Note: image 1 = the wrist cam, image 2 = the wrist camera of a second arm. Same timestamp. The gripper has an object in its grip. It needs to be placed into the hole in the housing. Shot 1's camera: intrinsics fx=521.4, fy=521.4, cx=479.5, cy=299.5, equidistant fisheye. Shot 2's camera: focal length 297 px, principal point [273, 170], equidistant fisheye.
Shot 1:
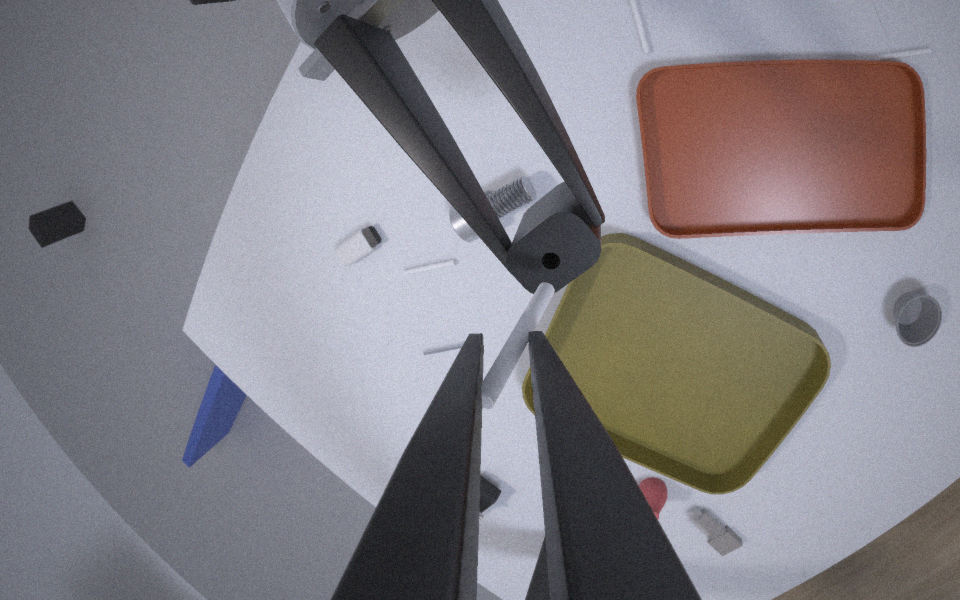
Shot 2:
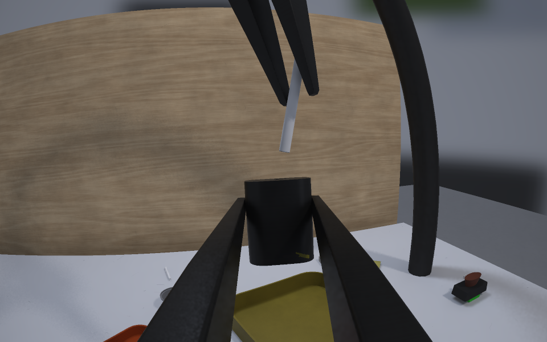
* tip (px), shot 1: [546, 289]
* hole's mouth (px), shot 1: [550, 260]
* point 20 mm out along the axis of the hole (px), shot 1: [544, 290]
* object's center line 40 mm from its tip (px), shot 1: [495, 380]
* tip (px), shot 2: [284, 152]
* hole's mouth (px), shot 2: [280, 179]
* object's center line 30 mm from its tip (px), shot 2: [295, 87]
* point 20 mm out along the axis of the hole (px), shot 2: [278, 133]
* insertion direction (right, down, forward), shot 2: [0.06, 1.00, 0.01]
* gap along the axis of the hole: 11.9 mm
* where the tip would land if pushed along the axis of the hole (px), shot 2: [285, 178]
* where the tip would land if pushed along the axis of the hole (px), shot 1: [550, 271]
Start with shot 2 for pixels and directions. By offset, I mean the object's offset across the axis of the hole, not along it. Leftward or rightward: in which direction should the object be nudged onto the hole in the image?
Leftward
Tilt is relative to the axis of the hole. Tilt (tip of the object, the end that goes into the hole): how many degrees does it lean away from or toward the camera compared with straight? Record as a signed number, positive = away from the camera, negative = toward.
2°
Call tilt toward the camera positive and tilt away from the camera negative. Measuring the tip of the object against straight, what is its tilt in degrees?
-2°
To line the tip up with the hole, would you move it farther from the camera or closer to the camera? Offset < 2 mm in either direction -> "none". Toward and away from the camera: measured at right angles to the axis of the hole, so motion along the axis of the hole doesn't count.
closer
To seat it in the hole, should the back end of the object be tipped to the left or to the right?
left
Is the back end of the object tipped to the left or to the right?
right
